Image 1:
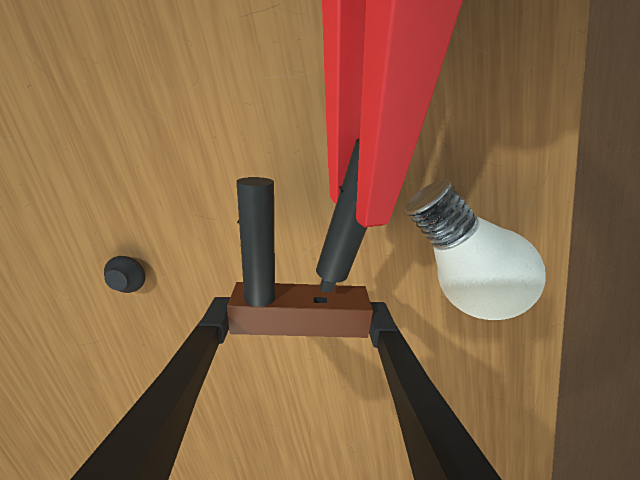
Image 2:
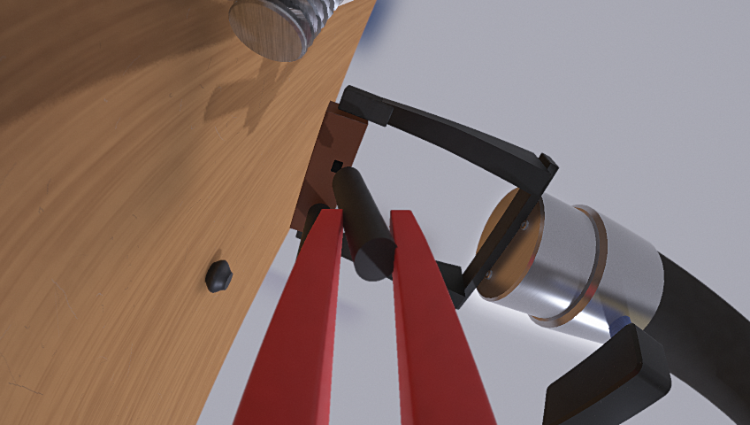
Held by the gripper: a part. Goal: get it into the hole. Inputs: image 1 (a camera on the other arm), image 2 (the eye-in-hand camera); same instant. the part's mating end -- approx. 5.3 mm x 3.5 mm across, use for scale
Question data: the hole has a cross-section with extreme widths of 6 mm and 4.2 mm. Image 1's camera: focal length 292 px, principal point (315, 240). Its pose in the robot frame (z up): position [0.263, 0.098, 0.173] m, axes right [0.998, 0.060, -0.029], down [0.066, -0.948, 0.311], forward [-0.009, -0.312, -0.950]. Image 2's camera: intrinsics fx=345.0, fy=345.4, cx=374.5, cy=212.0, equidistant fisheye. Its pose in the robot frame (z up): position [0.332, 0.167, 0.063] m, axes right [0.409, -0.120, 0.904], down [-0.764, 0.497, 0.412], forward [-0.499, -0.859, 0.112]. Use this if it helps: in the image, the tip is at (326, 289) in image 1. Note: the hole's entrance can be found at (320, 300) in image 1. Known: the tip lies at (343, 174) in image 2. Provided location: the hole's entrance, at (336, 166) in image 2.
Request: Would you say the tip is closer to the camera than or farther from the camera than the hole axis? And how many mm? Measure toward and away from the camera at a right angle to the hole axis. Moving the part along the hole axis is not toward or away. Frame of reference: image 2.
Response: closer, 1 mm
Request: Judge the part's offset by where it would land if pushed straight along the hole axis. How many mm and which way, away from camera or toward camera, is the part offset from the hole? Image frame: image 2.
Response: 1 mm toward the camera.
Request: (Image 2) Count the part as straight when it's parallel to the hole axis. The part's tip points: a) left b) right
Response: a
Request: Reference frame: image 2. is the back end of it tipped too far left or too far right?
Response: right
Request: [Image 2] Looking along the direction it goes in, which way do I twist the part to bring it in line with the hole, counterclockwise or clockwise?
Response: Twist it 8° clockwise.
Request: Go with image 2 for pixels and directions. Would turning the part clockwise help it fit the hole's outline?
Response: Yes.
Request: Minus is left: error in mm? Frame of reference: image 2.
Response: 3 mm
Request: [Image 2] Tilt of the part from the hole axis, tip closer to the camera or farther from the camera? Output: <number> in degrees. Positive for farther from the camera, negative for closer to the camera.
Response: 8
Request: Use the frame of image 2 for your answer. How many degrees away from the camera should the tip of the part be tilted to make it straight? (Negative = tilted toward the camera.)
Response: -8°
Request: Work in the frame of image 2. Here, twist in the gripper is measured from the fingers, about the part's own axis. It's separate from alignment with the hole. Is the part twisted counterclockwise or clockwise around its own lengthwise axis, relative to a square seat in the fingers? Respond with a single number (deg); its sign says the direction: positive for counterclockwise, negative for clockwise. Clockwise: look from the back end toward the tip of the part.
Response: -11
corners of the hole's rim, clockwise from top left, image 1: (313, 296), (326, 297), (327, 303), (313, 302)
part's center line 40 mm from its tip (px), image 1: (354, 209)
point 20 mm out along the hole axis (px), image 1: (323, 261)
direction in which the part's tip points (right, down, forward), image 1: [-0.23, 0.80, 0.56]
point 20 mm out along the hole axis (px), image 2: (332, 189)
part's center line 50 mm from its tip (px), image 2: (367, 235)
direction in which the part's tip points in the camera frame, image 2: [-0.21, -0.45, 0.87]
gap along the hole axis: 8 mm
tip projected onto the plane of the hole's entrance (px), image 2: (345, 165)
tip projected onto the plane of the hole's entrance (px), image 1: (324, 304)
